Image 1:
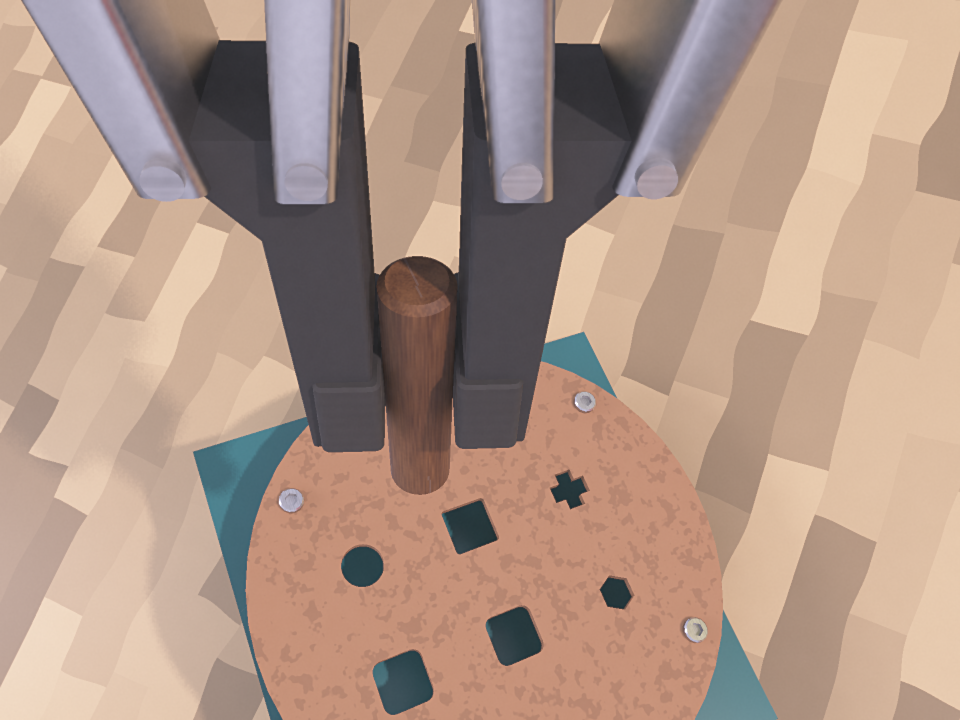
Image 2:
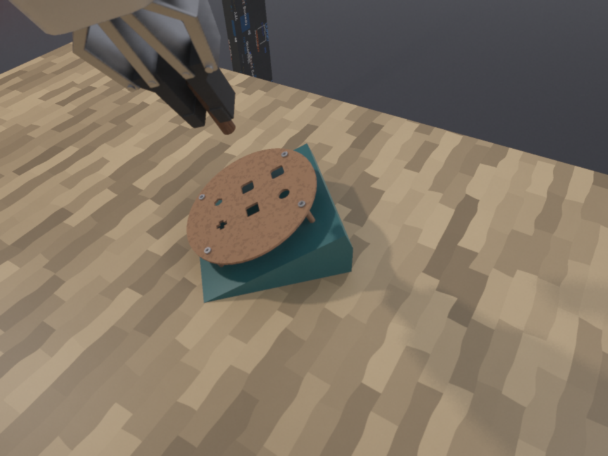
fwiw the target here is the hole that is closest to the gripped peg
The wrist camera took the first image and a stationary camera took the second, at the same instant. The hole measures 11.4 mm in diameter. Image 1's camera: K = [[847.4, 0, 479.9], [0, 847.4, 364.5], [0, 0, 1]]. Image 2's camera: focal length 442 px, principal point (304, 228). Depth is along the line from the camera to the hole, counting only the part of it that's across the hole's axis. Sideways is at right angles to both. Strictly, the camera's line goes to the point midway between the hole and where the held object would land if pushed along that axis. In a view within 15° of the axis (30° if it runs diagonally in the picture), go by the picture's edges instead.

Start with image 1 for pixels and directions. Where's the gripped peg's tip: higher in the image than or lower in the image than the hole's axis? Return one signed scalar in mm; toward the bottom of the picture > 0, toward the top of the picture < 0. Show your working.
Tip at (420, 471), hole at (362, 565)
Gap along the axis ≈ 77.8 mm
Pushed straight in, it lands at (393, 565)
Its miss has a component of 1.2 px toward the top of the picture
Scale that way ≈ 3.77 px/mm
Offset = 1.2 / 3.77 = 0.3 mm
So: -0.3
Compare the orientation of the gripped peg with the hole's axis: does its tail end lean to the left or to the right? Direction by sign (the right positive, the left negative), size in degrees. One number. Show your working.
Tip at (420, 471)
50 mm back along its center line: (417, 297)
If it were straight, that would be at (454, 349)
The difference has a component of 38.1 px to the left
At about 7.36 px/mm, that's 38.1 / 7.36 = 5.2 mm
Its tail end leans asin(5.2 / 50) = 6° that way, so its tip points to the right
So: -6
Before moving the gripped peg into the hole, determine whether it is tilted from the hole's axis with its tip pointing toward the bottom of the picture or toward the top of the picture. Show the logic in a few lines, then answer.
Tip at (420, 471)
50 mm back along its center line: (417, 297)
If it were straight, that would be at (454, 349)
The difference has a component of 52.4 px toward the top of the picture
At about 6.46 px/mm, that's 52.4 / 6.46 = 8.1 mm
Its tail end leans asin(8.1 / 50) = 9° that way, so its tip points toward the bottom of the picture
So: down
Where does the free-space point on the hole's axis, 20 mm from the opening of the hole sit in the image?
(365, 547)
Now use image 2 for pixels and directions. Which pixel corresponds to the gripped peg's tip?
(229, 130)
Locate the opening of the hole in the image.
(283, 193)
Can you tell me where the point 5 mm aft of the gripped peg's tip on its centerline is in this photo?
(226, 125)
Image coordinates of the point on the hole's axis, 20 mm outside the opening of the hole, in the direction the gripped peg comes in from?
(273, 178)
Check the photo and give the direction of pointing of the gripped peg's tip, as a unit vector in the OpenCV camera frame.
[0.31, 0.45, 0.84]
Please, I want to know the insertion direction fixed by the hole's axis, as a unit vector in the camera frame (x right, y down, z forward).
[0.39, 0.58, 0.71]
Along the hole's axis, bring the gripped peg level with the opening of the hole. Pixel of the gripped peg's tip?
(275, 195)
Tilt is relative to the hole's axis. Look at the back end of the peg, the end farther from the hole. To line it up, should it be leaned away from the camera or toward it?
Away
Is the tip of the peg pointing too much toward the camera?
No
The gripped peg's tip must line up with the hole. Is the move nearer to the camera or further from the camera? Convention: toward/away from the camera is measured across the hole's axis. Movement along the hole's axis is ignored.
nearer
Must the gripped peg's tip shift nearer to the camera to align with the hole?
yes
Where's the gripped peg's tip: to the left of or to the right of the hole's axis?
left
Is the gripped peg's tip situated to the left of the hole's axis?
yes
